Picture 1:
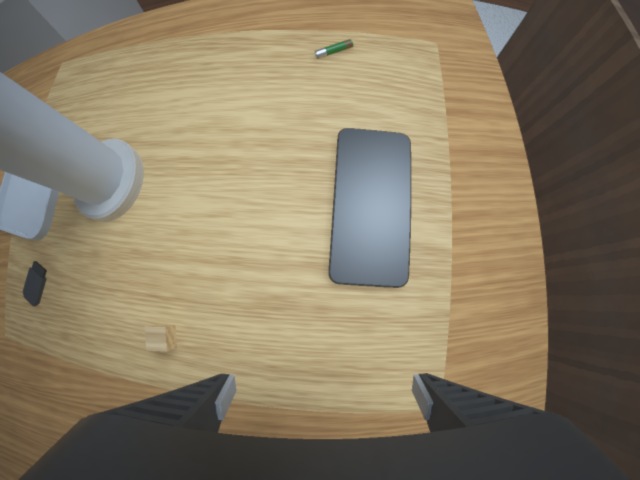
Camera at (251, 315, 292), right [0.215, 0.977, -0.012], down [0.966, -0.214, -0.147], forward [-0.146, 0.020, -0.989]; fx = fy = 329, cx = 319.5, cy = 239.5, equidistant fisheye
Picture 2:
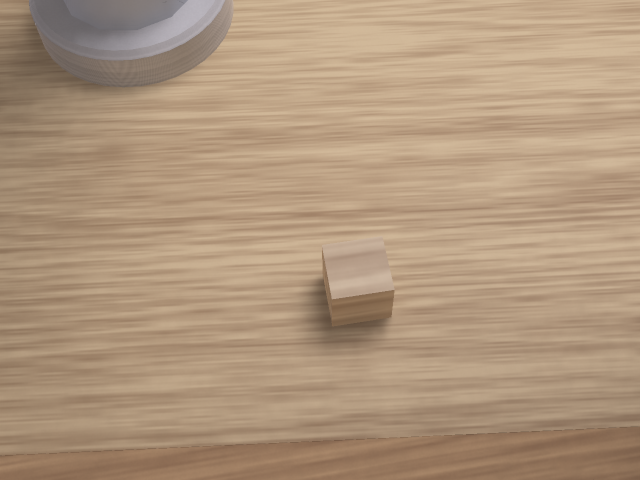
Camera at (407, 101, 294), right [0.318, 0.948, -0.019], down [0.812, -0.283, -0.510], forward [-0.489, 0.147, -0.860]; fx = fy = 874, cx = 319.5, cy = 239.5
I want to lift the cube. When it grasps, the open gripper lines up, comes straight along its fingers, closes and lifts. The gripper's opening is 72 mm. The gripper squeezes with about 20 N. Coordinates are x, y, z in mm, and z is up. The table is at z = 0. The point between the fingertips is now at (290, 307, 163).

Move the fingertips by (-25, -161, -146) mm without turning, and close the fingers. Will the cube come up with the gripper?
Yes

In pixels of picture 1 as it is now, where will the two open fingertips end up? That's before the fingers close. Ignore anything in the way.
(118, 332) and (182, 340)

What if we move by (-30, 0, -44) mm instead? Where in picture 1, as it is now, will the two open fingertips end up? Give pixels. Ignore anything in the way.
(244, 307) and (379, 307)

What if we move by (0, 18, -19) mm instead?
(284, 364) and (438, 360)

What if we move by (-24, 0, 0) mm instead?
(222, 327) and (401, 328)

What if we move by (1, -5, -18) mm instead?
(235, 375) and (391, 376)
